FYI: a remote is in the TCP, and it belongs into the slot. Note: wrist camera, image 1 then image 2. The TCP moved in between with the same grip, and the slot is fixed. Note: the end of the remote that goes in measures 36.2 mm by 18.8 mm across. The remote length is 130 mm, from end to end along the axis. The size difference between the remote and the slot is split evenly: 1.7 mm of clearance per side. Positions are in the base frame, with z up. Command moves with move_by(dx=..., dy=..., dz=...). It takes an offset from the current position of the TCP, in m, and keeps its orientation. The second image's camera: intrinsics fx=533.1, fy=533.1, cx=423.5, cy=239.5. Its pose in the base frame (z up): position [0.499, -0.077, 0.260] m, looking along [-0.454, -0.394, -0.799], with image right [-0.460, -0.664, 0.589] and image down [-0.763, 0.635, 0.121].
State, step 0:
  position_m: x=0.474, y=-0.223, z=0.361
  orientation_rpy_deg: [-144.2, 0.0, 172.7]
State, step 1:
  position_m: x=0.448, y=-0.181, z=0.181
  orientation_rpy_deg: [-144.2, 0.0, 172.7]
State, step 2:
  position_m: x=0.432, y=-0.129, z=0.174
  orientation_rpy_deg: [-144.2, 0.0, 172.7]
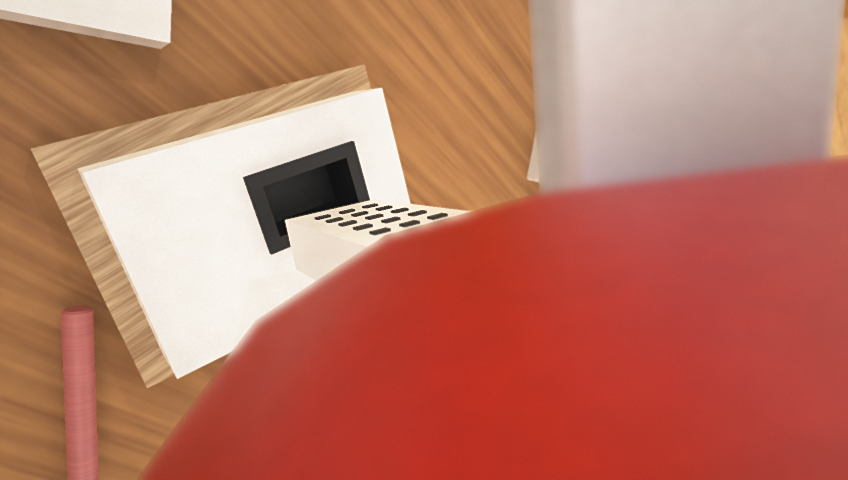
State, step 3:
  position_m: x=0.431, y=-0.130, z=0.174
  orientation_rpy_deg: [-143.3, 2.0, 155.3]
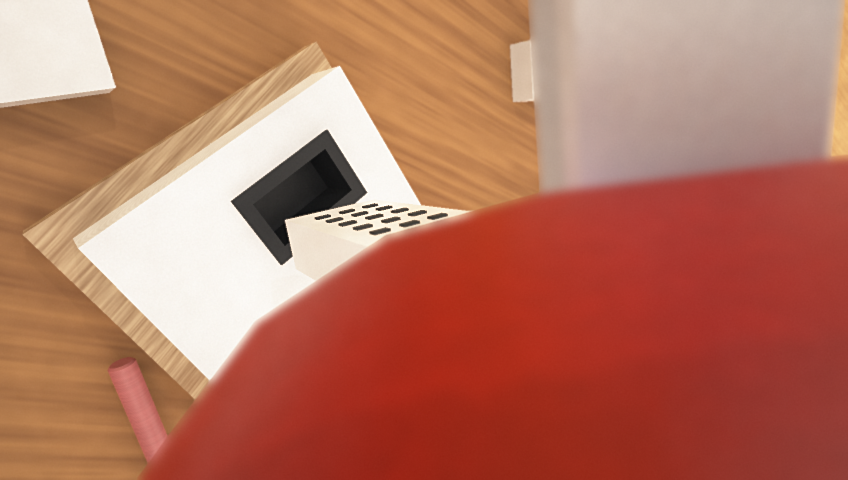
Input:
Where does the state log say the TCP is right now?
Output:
x=0.431, y=-0.130, z=0.174

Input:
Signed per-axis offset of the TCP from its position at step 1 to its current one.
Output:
x=-0.017, y=0.051, z=-0.007
